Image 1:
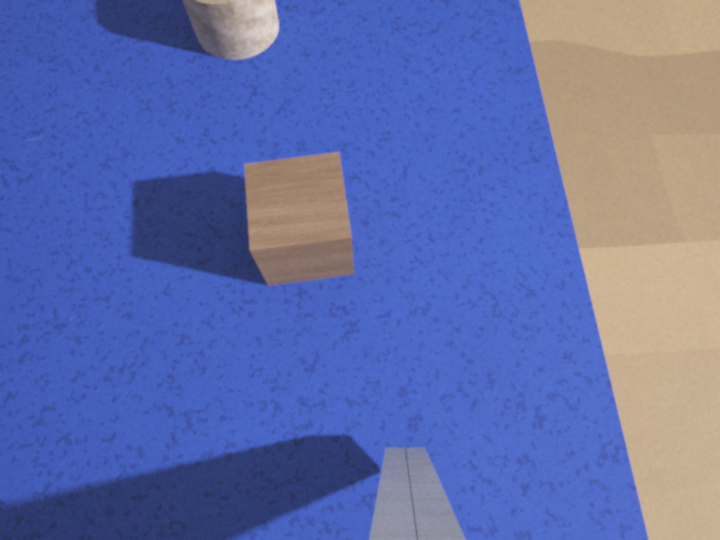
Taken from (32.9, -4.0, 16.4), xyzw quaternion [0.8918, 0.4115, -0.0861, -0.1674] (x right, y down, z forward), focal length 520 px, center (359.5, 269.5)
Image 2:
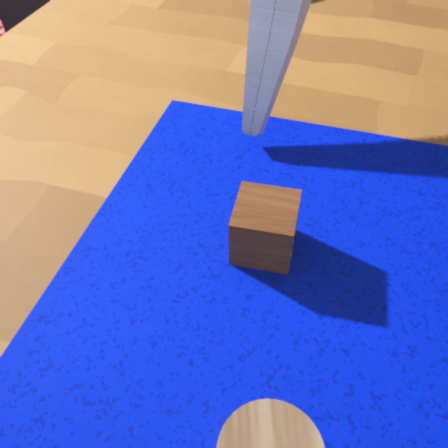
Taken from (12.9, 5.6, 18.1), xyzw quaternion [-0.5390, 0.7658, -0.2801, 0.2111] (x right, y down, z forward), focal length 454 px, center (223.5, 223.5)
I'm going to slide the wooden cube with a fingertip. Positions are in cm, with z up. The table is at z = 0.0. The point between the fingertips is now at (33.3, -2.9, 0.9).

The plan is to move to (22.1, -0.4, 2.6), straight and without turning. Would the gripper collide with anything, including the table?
Yes

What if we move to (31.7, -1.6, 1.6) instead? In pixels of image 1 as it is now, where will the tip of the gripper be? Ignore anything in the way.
(405, 382)

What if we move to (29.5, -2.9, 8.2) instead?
(284, 270)

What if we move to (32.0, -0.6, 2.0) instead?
(440, 365)
